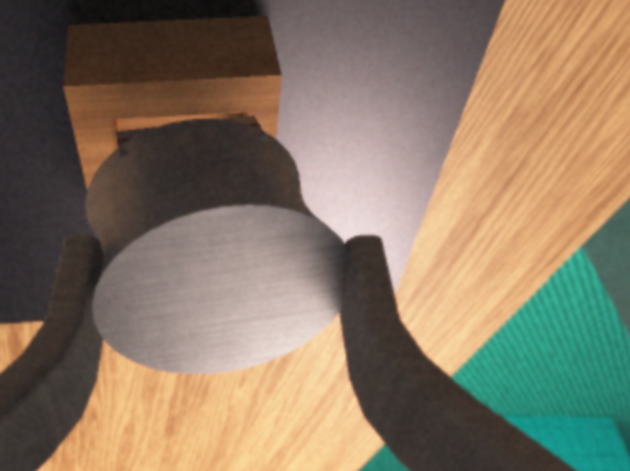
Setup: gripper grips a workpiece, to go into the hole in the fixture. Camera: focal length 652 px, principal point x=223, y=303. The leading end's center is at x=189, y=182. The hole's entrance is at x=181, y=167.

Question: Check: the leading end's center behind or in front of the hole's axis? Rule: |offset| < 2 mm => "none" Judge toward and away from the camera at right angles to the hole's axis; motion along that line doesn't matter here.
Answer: in front
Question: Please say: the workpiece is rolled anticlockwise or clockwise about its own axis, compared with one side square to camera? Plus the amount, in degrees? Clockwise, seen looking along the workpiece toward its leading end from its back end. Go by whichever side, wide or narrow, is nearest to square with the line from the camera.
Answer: 12° clockwise
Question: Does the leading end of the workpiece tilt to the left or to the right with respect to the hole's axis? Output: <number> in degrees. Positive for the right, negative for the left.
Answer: -6
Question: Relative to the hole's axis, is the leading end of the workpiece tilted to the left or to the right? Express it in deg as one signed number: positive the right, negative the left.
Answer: -6
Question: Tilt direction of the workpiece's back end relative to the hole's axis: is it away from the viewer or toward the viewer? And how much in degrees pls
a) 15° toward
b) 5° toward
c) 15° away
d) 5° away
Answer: a
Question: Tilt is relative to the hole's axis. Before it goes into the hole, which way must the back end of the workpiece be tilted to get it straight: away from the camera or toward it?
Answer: The back end must be tilted 15° away from the camera.
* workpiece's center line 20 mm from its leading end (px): x=207, y=237
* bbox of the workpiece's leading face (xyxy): [119, 116, 250, 241]
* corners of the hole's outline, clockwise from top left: x=113, y=122, x=243, y=114, x=240, y=205, x=128, y=212
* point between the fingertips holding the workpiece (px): x=223, y=263
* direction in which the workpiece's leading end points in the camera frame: [-0.19, -0.62, 0.76]
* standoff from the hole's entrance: 11 mm
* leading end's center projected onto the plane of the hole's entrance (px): x=186, y=143
